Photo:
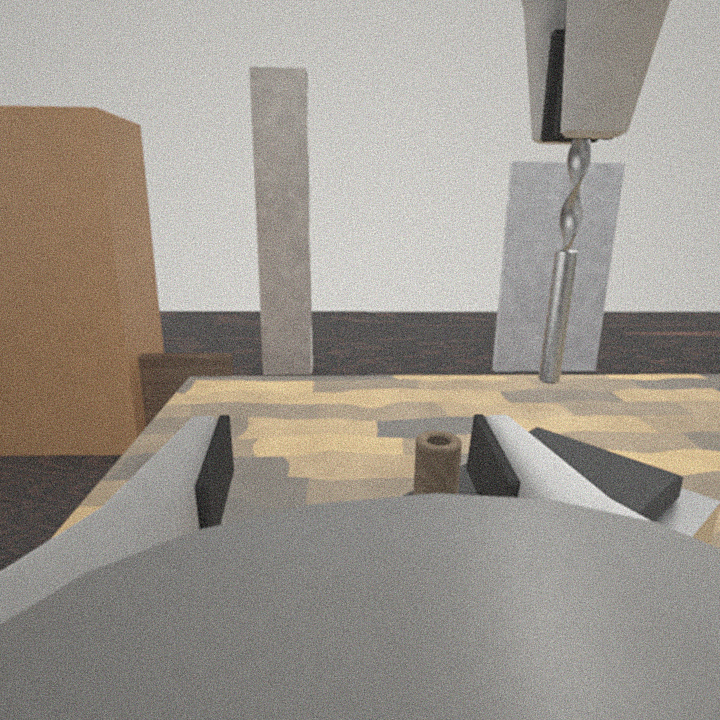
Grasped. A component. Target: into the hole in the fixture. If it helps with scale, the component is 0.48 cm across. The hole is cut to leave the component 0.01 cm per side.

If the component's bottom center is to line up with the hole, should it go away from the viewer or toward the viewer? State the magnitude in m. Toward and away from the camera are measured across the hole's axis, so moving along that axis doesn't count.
0.0241 m toward

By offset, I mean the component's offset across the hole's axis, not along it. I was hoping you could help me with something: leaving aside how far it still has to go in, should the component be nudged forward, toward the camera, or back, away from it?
forward

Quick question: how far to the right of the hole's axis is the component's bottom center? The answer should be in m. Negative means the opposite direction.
+0.0225

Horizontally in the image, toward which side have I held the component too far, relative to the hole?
The right.
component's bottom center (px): (548,381)

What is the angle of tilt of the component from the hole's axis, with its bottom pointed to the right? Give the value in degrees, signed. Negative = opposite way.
-1

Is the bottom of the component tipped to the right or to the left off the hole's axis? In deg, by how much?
1 degree left
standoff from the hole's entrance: 0.0073 m
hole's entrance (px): (438,439)

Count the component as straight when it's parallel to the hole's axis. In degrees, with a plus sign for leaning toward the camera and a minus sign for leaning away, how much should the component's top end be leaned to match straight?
+2°

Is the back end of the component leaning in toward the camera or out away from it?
away
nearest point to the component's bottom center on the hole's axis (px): (440,406)
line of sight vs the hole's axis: 65 degrees
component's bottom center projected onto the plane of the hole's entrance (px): (545,409)
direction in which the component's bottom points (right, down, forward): [-0.04, 0.97, 0.26]
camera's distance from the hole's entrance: 11.3 cm
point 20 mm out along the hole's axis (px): (444,347)
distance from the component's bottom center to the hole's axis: 0.0330 m
